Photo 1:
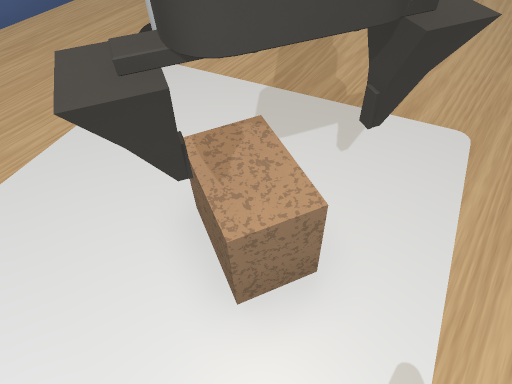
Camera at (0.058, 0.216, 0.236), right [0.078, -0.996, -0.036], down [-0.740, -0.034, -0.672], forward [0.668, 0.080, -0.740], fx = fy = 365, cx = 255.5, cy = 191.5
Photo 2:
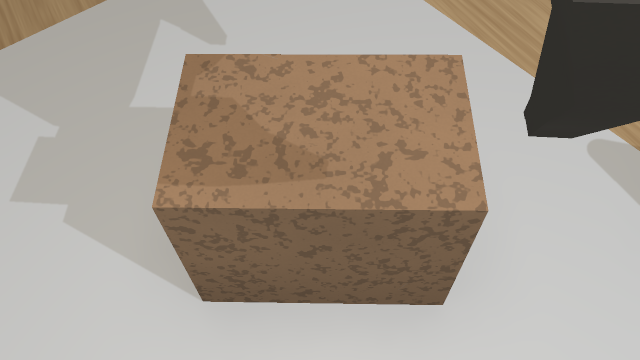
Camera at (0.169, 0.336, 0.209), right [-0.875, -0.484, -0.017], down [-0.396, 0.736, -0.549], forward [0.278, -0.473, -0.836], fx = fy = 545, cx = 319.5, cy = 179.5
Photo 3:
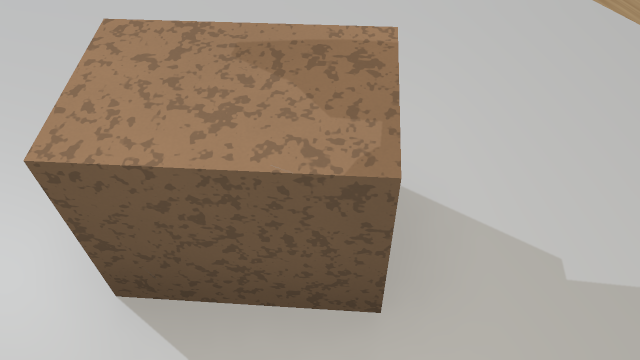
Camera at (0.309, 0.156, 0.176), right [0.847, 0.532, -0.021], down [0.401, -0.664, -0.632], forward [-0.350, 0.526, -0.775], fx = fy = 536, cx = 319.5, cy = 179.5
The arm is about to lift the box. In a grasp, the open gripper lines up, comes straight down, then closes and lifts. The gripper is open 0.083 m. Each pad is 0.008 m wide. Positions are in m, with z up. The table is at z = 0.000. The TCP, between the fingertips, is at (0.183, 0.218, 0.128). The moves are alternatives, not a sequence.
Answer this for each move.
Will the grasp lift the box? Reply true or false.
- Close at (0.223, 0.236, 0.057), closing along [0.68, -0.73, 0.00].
true
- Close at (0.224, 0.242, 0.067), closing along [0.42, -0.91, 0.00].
true
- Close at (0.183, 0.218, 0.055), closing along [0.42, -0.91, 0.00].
true
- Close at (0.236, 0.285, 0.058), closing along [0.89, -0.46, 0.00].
false
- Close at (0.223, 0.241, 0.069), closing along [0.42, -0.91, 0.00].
true
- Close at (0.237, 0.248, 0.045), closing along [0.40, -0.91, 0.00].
true
